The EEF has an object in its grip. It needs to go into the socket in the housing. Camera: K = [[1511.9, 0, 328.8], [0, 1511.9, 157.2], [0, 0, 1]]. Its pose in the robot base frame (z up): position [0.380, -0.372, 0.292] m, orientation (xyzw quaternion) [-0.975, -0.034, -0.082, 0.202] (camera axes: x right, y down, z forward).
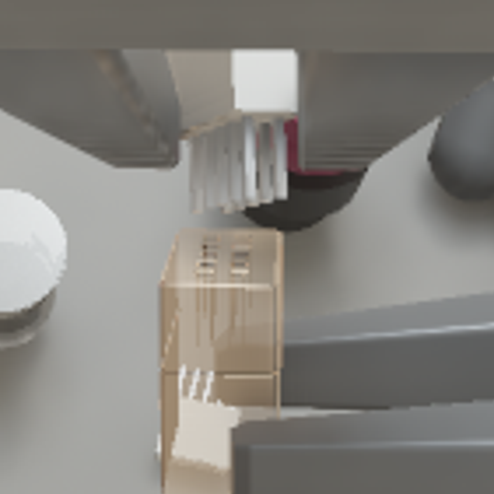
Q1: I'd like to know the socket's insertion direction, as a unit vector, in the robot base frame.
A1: [0.12, -0.82, -0.57]
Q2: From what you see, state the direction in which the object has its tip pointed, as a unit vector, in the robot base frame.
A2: [0.13, -0.96, -0.25]
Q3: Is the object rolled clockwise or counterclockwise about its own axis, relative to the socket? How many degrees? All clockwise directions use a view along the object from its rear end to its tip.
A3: Counterclockwise, 27 deg
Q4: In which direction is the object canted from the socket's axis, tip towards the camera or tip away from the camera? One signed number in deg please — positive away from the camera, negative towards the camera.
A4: -20
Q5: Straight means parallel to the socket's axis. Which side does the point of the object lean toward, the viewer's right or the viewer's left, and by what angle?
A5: The viewer's right, 2°
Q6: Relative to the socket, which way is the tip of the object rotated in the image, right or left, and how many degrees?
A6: Right, 2 degrees
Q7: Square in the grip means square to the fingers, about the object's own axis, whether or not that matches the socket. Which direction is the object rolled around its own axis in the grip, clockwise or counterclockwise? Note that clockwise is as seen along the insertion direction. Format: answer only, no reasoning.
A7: Counterclockwise
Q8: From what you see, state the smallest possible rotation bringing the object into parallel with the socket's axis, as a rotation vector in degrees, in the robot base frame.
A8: [20, 3, 0]
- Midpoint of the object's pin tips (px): (237, 205)
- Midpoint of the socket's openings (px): (224, 254)
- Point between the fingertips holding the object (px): (239, 138)
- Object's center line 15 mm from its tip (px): (231, 67)
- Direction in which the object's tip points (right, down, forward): [0.05, 0.99, -0.13]
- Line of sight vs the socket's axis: 75 deg
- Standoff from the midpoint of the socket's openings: 6.0 mm
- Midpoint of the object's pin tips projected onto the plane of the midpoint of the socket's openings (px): (237, 260)
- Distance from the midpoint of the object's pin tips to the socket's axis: 2.7 mm
